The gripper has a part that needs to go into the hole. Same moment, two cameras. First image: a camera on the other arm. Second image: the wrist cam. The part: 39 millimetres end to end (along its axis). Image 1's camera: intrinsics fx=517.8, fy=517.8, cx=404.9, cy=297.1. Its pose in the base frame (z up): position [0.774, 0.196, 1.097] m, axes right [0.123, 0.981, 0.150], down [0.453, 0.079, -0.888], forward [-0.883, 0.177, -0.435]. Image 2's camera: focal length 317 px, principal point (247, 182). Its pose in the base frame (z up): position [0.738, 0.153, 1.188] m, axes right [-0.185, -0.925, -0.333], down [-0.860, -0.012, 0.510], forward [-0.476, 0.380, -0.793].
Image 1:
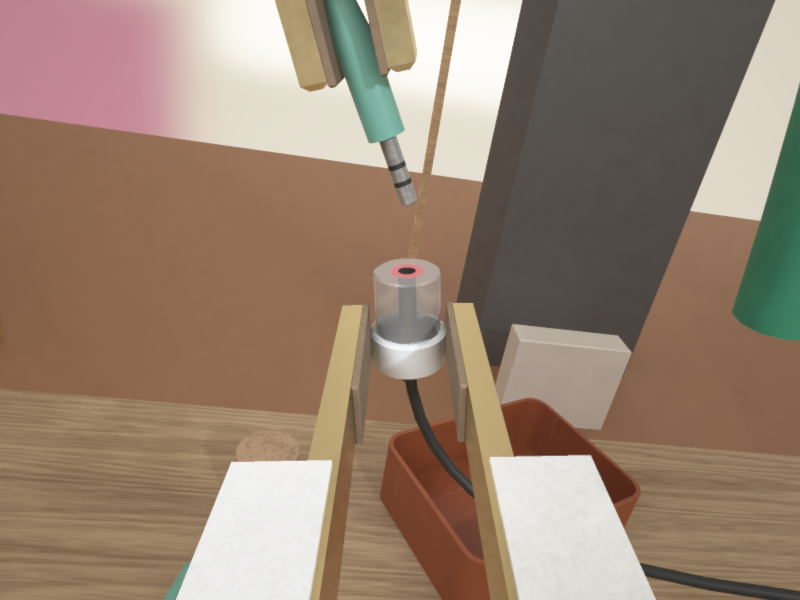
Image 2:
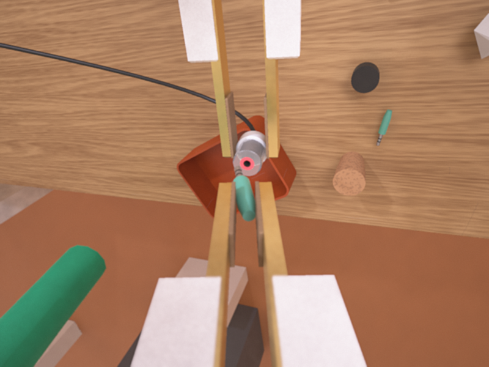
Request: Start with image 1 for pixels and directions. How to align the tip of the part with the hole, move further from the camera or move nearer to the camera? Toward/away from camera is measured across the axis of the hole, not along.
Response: further

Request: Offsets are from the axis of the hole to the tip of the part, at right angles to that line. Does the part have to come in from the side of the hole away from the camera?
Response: No

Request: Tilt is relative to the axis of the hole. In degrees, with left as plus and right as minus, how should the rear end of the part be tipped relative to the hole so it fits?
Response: -17.6°

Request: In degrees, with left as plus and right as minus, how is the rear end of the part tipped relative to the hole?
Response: +17.6°

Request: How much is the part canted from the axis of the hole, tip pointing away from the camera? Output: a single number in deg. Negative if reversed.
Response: 0.5

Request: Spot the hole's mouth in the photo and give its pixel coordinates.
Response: (406, 270)

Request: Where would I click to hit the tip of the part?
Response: (410, 203)

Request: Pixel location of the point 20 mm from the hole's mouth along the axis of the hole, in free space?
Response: (405, 184)

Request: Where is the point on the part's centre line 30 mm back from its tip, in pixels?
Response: (355, 47)

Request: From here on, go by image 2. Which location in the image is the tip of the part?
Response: (237, 168)

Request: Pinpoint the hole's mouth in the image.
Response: (247, 163)

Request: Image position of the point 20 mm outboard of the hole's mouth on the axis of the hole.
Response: (239, 183)

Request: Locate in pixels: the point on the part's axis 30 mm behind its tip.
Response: (246, 203)

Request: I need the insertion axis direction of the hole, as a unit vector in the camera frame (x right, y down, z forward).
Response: [0.17, -0.50, 0.85]

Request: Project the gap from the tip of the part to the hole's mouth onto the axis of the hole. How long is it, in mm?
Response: 17.8 mm

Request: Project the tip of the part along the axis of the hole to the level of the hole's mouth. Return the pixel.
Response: (244, 152)

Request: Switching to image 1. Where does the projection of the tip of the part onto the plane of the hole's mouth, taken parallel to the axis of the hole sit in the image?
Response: (411, 283)
